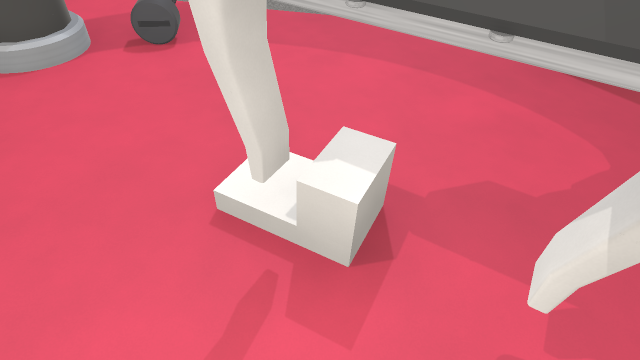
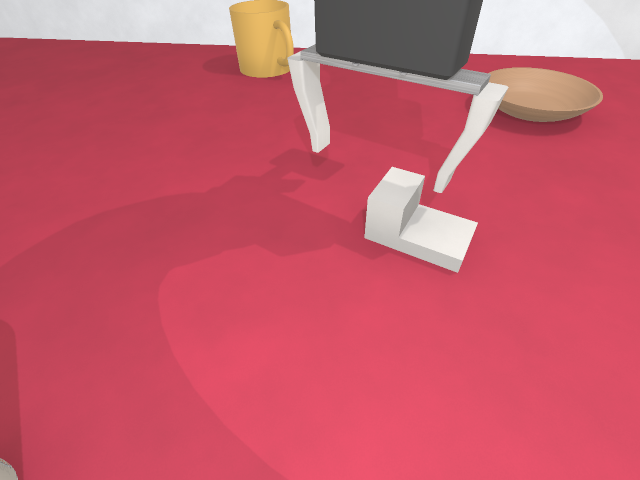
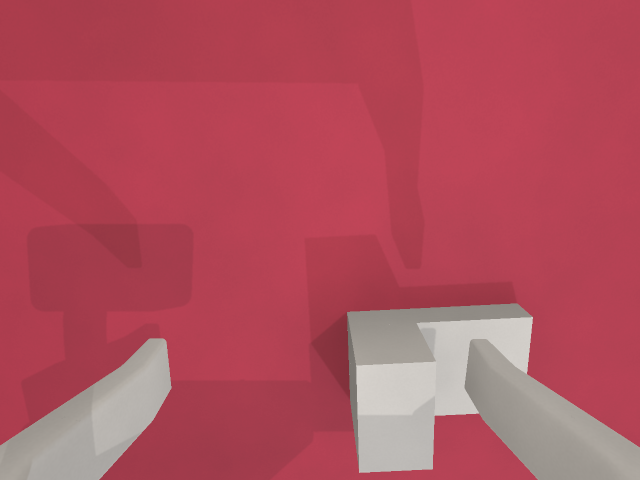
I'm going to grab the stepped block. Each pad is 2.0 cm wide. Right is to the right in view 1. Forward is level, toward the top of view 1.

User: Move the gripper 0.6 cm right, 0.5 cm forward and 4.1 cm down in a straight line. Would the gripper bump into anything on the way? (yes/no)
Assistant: yes
